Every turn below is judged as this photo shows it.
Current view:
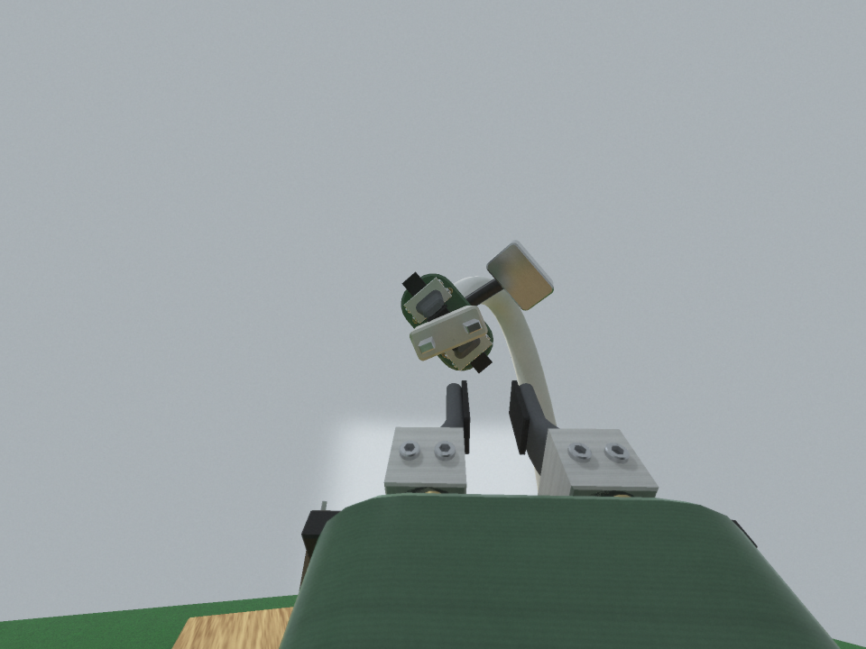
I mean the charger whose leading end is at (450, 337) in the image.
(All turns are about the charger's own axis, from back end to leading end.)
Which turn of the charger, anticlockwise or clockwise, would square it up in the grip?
anticlockwise
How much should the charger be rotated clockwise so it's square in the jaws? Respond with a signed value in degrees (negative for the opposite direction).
-18
